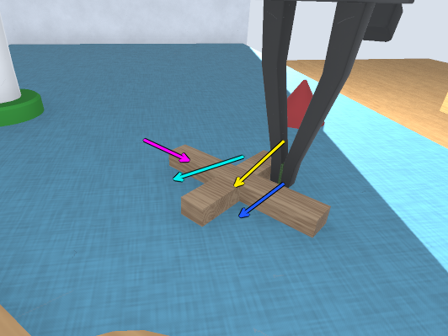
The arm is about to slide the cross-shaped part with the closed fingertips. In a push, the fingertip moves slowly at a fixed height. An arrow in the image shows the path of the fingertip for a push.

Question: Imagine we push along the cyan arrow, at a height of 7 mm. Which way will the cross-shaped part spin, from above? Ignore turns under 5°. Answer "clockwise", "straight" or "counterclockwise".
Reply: counterclockwise
